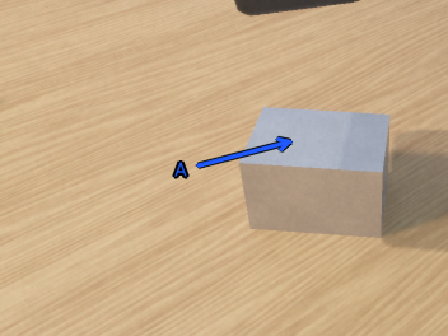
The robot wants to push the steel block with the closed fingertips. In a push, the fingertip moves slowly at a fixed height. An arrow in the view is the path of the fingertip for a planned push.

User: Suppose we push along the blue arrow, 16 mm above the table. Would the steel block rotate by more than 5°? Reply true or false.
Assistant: true

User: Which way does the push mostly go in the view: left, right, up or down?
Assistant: right

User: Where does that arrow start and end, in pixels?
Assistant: From (198, 165) to (289, 141)
